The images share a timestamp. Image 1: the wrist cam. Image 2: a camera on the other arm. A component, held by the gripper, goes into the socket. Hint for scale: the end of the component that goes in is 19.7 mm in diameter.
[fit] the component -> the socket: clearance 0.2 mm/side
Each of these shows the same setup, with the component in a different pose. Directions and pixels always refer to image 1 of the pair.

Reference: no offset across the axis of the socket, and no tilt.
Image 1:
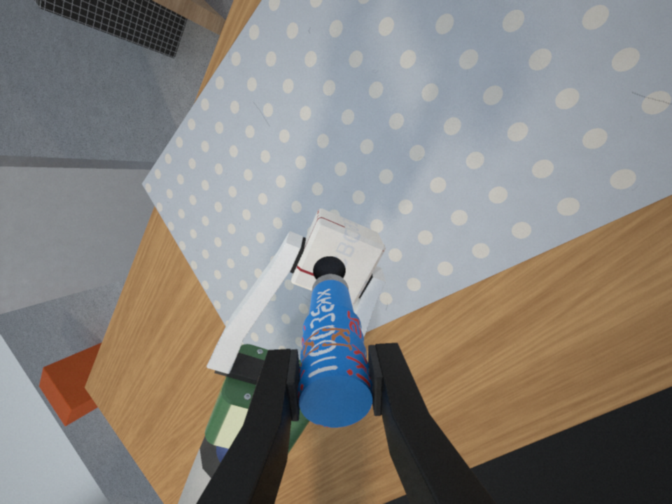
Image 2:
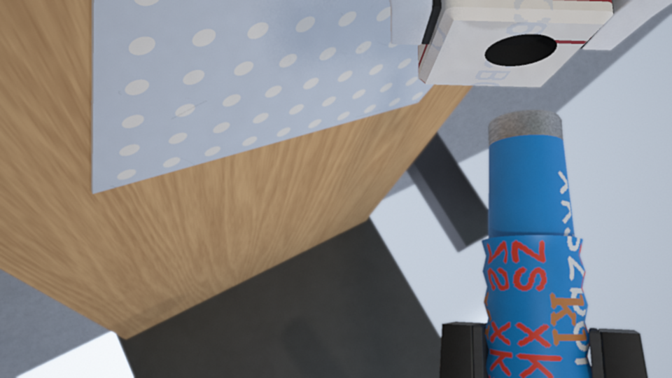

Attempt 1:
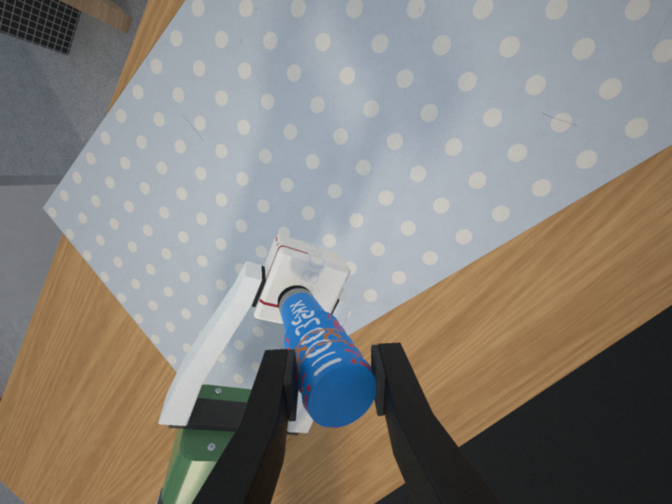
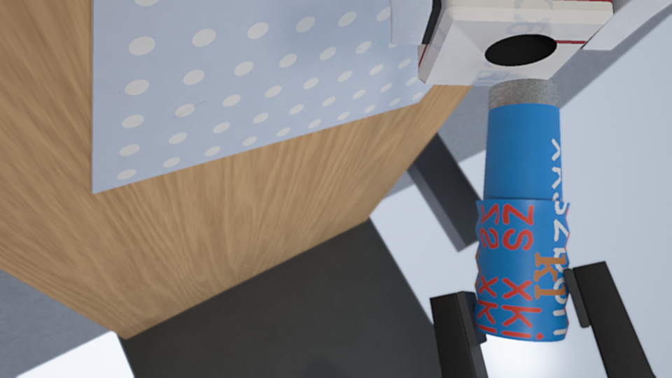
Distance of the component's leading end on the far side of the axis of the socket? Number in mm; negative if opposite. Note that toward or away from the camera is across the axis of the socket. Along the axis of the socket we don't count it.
-4
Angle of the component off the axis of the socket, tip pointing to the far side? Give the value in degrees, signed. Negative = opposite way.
6
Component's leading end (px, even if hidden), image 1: (297, 304)

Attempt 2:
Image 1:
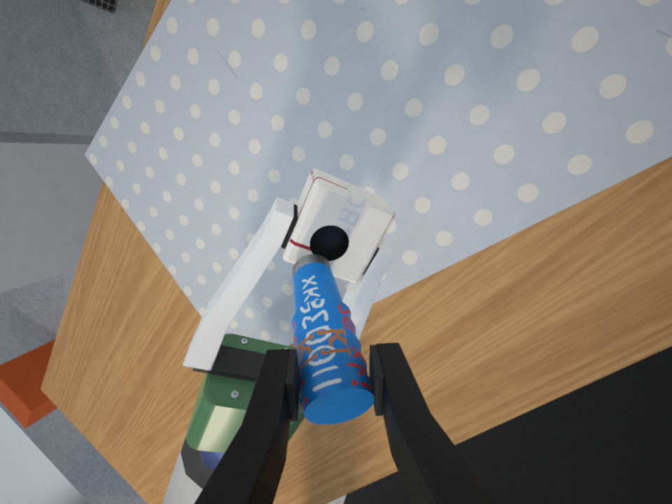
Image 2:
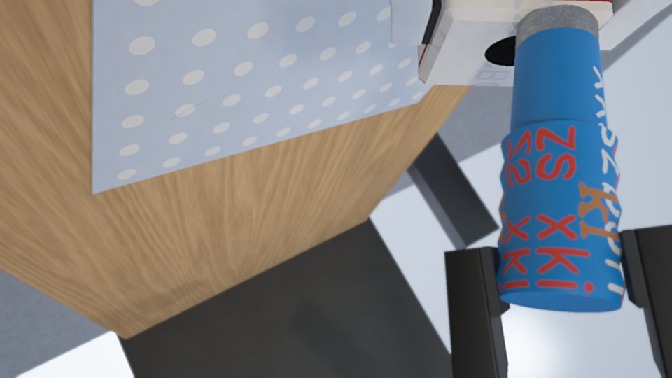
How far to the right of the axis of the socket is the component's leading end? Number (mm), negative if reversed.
-12
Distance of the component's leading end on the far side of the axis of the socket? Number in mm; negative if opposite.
11
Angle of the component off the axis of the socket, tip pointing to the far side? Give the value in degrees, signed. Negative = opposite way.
-10
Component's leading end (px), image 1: (311, 268)

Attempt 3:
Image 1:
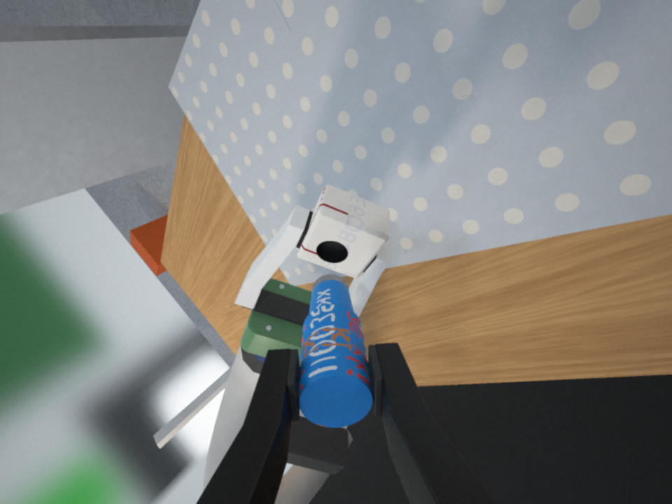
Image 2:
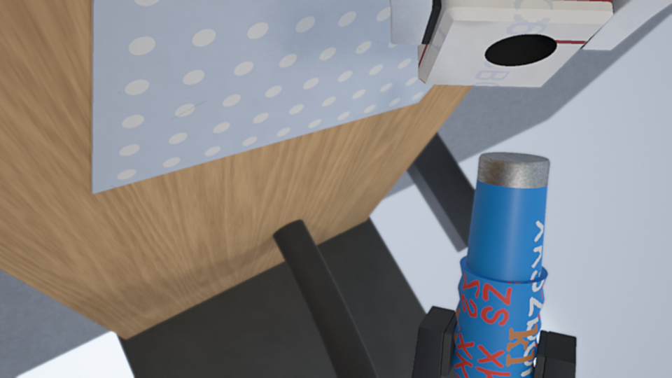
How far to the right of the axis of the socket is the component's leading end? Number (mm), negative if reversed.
3
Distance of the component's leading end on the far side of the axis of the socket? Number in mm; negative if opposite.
-4
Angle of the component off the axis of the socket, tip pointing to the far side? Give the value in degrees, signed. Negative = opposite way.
24
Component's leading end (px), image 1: (330, 289)

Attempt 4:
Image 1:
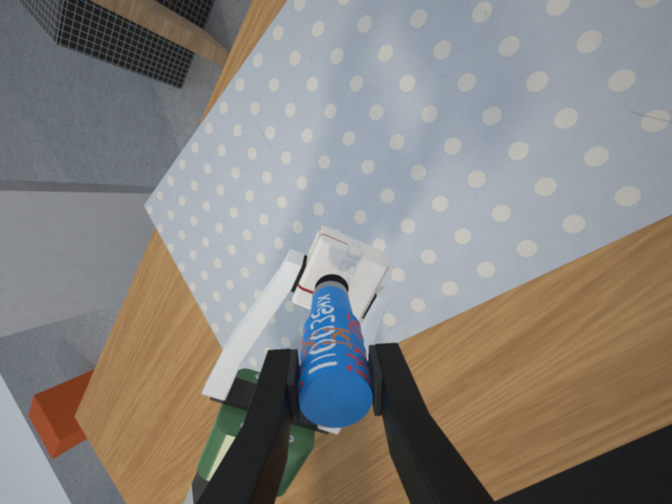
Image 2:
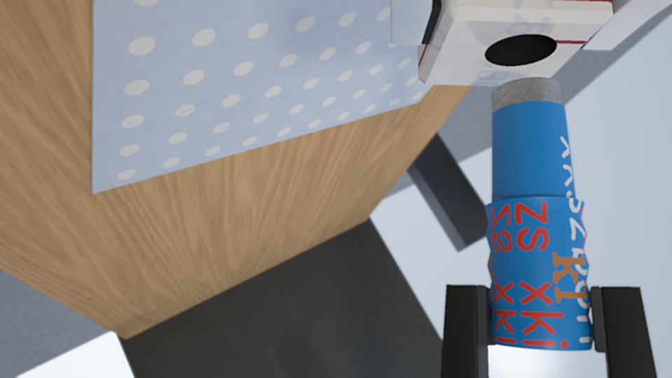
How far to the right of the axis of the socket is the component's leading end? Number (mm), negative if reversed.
-1
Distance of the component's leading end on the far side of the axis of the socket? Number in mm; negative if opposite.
-2
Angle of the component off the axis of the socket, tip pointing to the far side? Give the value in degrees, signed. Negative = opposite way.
0
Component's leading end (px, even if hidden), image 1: (330, 296)

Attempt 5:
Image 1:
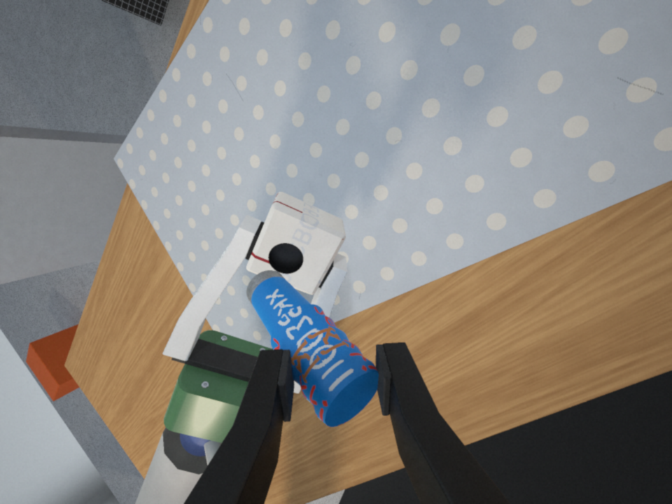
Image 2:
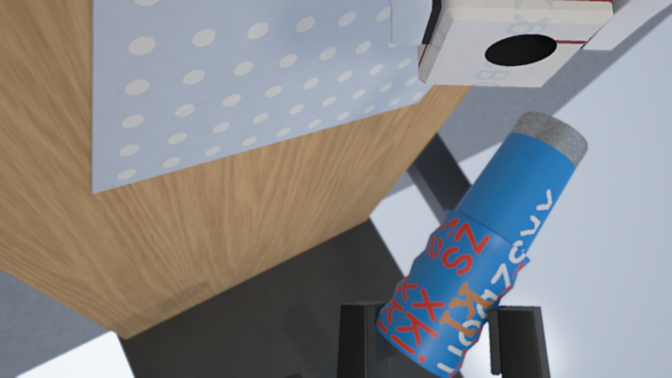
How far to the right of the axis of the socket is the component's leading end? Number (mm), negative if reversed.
-7
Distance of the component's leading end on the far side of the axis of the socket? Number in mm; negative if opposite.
4
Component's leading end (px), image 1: (264, 286)
